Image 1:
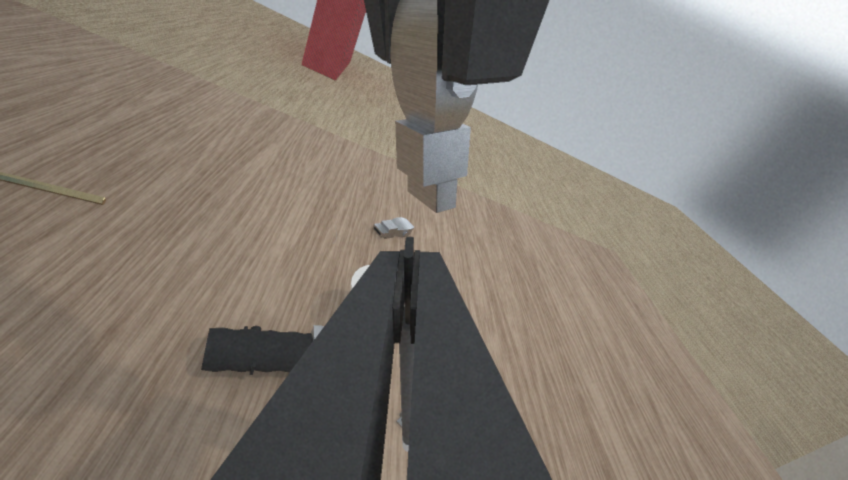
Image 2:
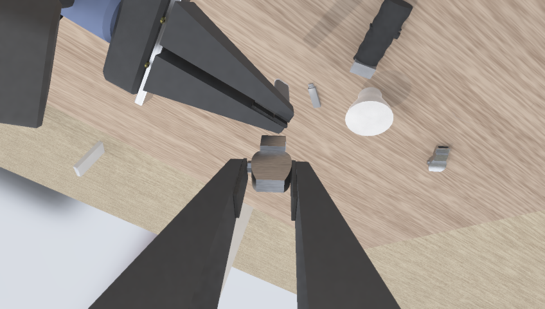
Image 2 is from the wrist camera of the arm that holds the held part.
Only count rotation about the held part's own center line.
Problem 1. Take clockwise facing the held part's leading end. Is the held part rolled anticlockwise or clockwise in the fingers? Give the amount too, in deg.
0°

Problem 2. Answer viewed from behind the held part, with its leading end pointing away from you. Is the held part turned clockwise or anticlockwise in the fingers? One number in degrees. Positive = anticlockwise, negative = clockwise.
0
